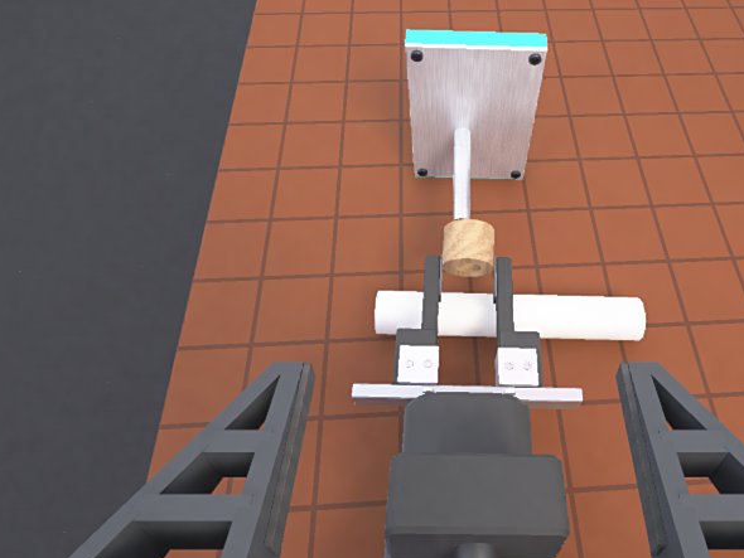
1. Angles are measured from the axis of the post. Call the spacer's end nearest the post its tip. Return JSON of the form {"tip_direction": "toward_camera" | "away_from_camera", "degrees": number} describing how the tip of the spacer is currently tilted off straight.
{"tip_direction": "toward_camera", "degrees": 8}
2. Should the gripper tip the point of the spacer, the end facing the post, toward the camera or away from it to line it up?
Away from it
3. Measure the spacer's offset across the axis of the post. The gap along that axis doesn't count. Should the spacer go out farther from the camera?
No
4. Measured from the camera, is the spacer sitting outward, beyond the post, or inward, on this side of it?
Outward
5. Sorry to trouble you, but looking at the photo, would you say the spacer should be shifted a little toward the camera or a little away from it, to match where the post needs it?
toward
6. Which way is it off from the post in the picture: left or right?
Right
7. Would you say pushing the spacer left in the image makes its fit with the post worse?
No
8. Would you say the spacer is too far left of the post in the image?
No
